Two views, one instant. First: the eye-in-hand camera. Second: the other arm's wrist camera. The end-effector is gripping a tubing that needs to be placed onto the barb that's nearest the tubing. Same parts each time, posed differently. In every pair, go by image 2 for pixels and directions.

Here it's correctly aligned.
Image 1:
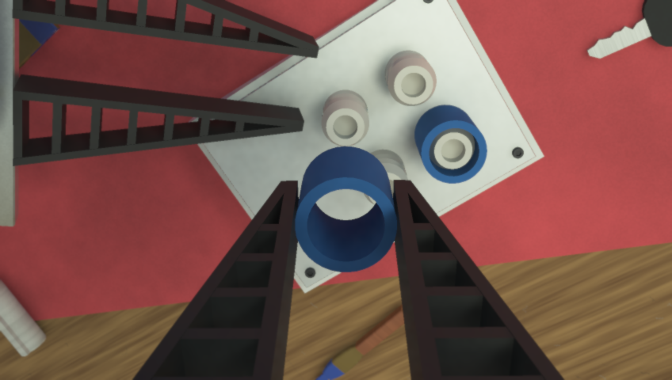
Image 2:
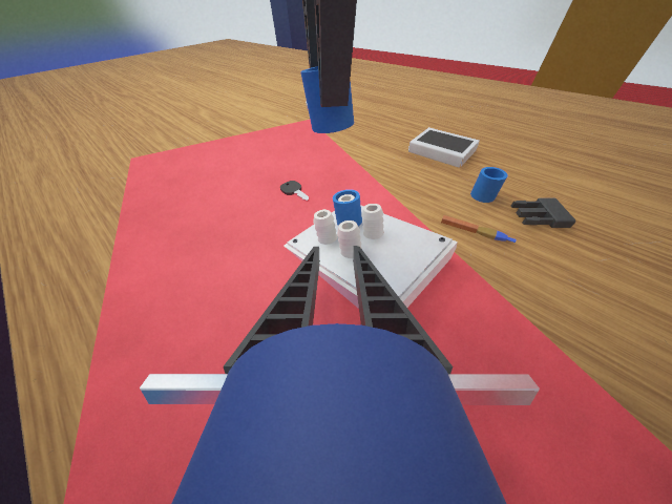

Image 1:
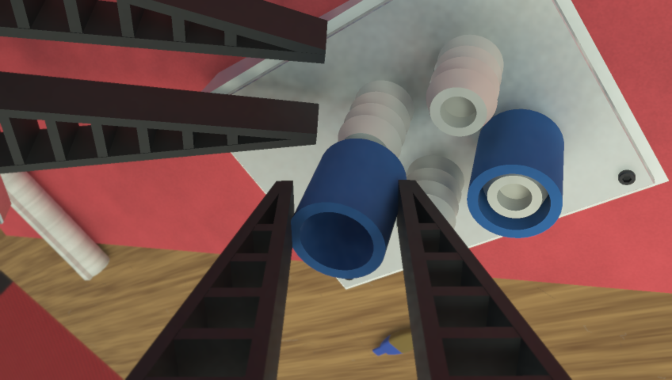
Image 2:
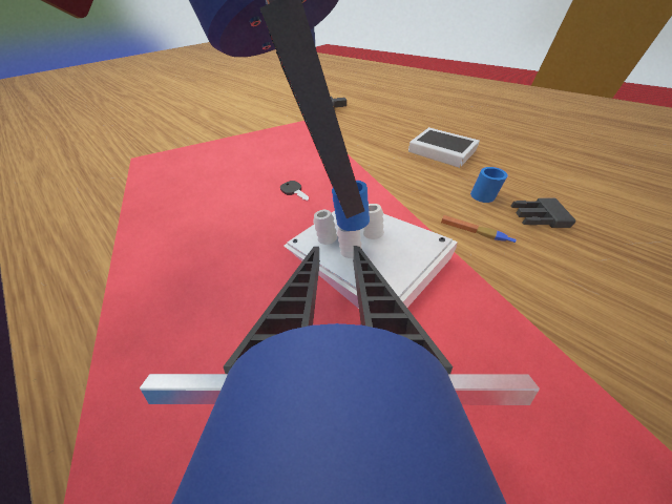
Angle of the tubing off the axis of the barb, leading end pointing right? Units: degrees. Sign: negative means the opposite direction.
0
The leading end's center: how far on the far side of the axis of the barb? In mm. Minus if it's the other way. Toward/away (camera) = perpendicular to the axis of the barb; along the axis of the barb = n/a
+0.8
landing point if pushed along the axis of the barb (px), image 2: (353, 224)

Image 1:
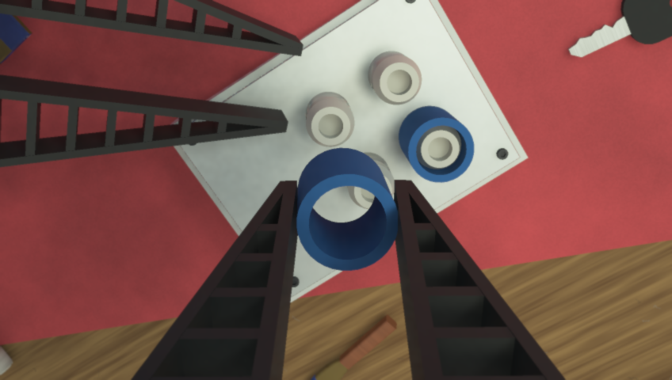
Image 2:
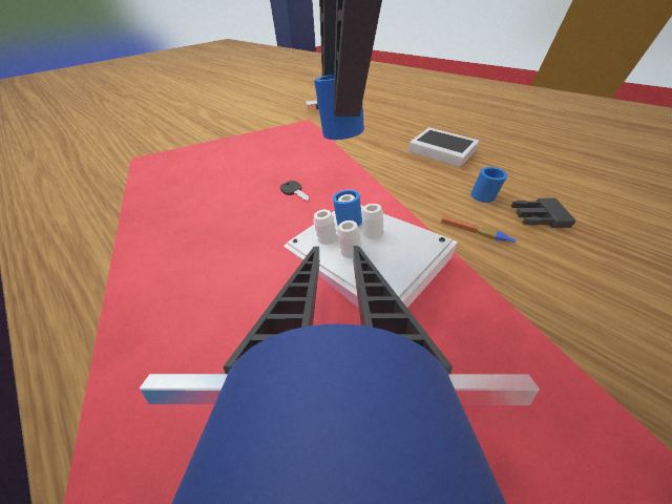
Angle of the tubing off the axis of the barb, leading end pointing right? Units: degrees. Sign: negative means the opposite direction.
-1
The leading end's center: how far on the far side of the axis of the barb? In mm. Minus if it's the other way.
+1.4
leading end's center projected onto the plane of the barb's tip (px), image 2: (354, 223)
